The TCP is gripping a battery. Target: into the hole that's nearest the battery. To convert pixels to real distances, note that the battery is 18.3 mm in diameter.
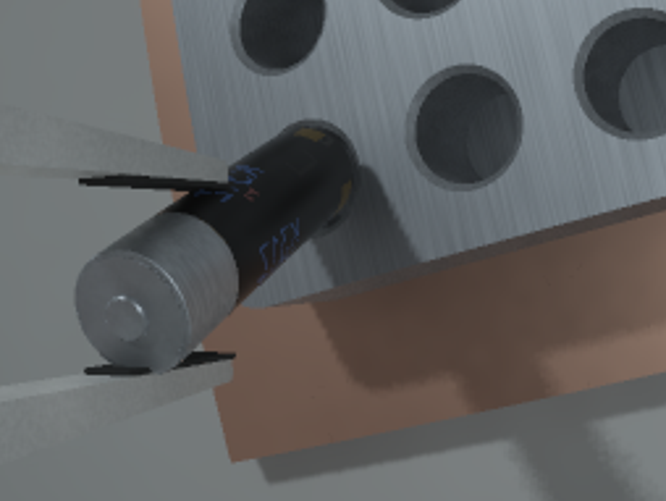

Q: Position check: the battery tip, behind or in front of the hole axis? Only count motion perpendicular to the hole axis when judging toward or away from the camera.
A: in front
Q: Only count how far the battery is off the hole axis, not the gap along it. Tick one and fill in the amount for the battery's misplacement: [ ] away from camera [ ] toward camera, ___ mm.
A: Toward camera, 4 mm
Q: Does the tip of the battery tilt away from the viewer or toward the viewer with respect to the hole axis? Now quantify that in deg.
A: away, 11°
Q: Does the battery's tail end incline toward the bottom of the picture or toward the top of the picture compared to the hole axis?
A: down
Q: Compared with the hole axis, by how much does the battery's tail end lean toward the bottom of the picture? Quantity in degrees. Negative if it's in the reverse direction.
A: 19
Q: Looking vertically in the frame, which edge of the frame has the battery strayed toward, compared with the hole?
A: The top edge
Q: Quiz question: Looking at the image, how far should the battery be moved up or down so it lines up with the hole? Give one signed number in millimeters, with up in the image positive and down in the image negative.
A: -1 mm
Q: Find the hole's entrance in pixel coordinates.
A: (308, 178)
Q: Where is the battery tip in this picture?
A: (308, 173)
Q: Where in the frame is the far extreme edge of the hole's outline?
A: (265, 174)
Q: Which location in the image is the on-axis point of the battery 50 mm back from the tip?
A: (181, 273)
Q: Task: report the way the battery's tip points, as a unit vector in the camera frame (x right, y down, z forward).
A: [0.14, -0.39, 0.91]
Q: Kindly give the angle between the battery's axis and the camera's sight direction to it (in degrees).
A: 28°
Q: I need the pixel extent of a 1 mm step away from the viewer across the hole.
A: 4.4
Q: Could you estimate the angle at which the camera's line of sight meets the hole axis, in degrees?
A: 32°
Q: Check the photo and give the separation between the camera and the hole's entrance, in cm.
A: 19.9 cm
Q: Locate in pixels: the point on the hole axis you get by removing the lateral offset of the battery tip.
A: (290, 177)
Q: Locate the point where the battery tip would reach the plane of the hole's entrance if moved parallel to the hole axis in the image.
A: (325, 175)
